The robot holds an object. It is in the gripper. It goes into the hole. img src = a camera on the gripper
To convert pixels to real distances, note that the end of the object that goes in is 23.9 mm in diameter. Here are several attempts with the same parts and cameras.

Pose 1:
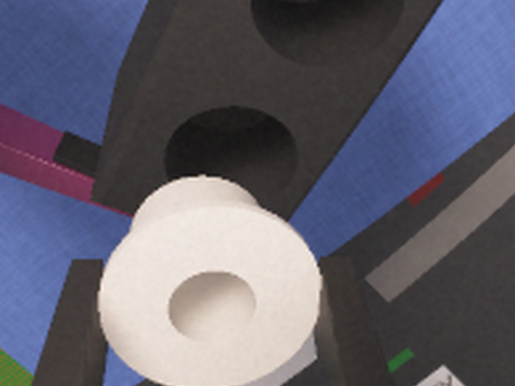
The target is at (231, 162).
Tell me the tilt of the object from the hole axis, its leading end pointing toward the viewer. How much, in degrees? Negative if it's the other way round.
-17.2
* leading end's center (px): (199, 240)
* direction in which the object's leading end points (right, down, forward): [-0.10, -0.37, 0.92]

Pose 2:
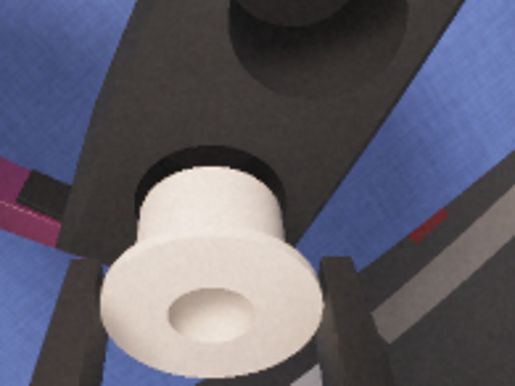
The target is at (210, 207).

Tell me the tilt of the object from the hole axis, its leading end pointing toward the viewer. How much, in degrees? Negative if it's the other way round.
0.0
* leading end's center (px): (210, 223)
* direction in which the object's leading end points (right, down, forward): [0.00, -0.59, 0.81]

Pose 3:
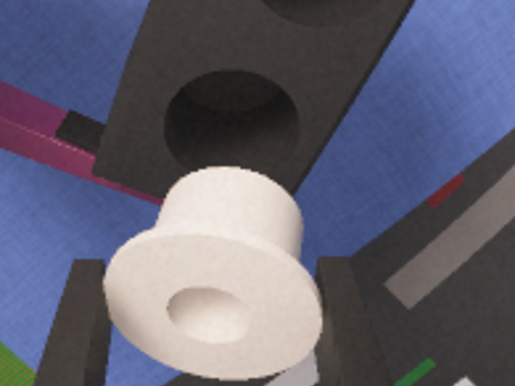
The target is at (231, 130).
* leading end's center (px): (231, 224)
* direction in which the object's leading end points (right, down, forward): [0.19, -0.58, 0.79]

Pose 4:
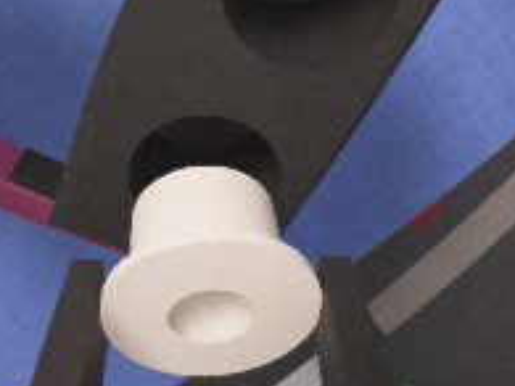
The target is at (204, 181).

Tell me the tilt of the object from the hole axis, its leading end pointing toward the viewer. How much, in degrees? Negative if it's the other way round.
2.1
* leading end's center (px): (203, 221)
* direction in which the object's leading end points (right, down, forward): [-0.06, -0.62, 0.78]

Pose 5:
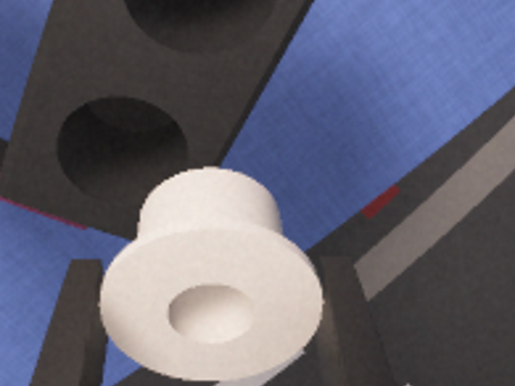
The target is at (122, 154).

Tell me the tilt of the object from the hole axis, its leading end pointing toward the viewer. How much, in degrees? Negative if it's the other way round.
-3.3
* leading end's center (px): (210, 227)
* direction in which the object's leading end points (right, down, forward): [0.00, -0.55, 0.84]

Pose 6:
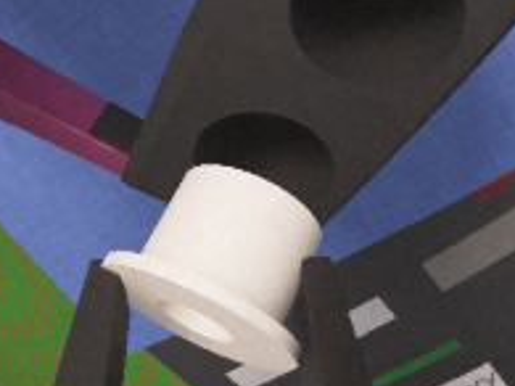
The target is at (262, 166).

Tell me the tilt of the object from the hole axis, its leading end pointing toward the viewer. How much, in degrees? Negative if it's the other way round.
14.6
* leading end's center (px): (251, 211)
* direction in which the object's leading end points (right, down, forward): [0.44, -0.78, 0.43]
